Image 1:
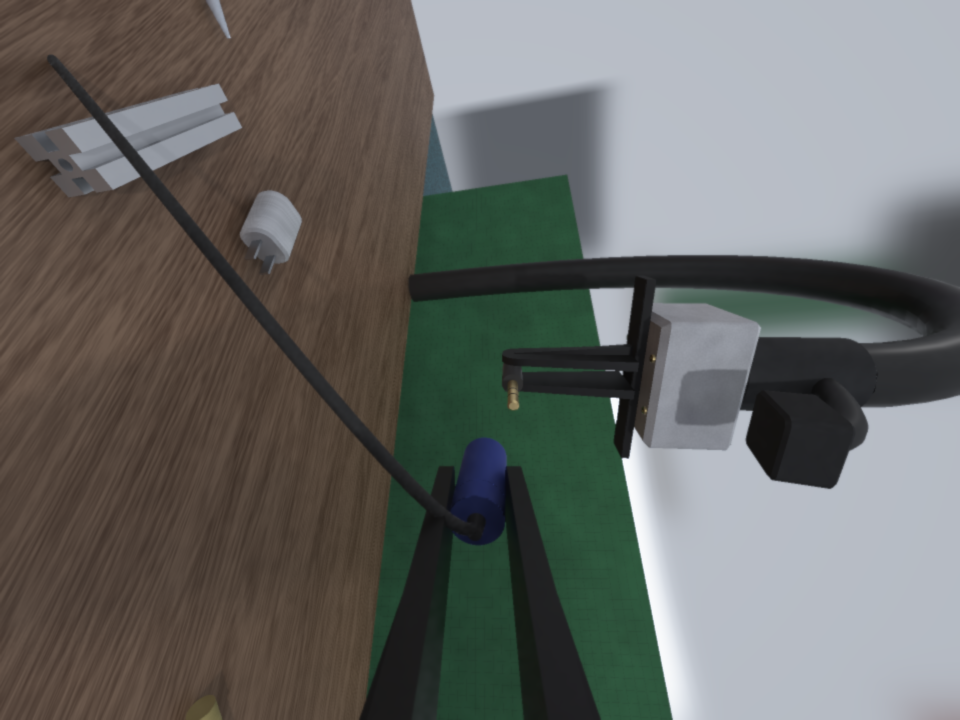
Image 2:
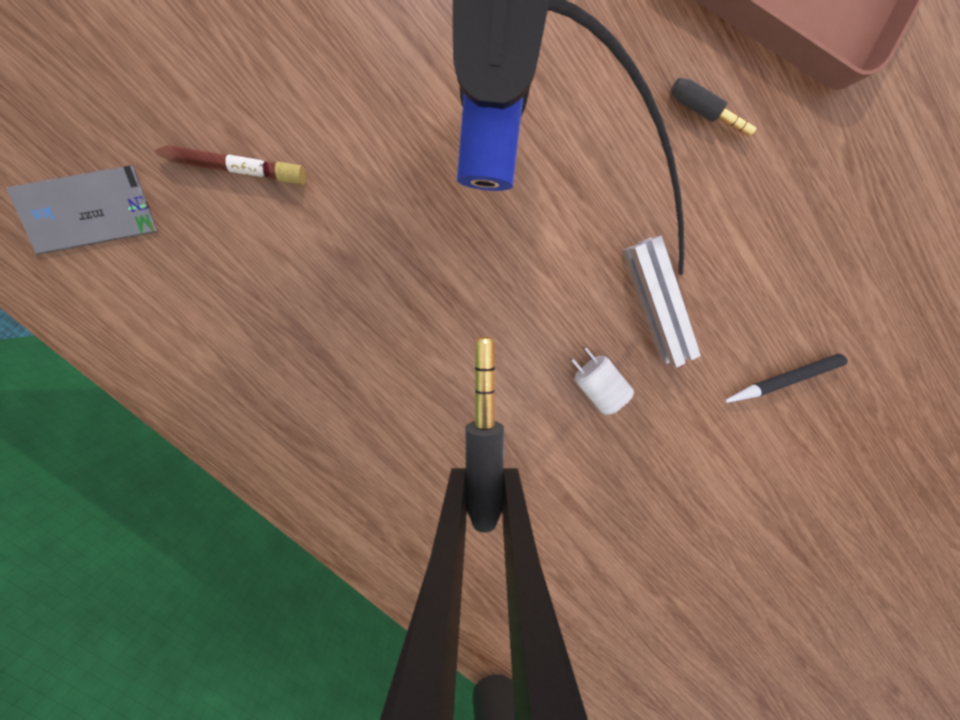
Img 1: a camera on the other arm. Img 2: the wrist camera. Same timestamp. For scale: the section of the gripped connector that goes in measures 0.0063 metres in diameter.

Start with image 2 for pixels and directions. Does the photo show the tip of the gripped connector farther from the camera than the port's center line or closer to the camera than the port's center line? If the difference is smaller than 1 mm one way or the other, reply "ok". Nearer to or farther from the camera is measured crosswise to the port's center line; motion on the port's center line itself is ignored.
Closer

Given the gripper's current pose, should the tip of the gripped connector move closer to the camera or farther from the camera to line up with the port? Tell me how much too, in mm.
12.0 mm farther

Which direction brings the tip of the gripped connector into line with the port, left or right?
Left

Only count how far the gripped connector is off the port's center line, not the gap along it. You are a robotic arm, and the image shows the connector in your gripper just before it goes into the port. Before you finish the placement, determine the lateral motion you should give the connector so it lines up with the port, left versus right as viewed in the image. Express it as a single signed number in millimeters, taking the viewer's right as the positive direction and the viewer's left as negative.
-4.9 mm

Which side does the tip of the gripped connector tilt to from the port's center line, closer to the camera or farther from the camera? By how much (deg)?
0 deg

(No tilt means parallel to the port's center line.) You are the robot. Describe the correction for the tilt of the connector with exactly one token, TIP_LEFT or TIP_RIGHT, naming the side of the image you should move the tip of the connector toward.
TIP_RIGHT

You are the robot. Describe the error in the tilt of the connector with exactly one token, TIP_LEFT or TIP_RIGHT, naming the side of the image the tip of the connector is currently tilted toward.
TIP_LEFT
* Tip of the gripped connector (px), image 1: [513, 406]
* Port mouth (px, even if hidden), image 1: [485, 457]
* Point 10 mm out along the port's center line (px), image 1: [486, 446]
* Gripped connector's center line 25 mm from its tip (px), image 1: [512, 387]
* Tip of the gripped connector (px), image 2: [484, 338]
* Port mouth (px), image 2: [484, 183]
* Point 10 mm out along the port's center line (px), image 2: [481, 217]
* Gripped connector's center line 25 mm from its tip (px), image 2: [484, 413]
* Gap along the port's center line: 46.9 mm
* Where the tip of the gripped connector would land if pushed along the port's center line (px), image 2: [502, 175]
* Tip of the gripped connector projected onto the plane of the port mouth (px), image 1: [514, 447]

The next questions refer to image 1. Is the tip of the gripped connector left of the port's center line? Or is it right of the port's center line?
Right

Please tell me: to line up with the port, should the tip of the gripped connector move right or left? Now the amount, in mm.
11.8 mm left

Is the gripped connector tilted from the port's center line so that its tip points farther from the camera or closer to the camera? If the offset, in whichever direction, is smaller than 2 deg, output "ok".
Farther
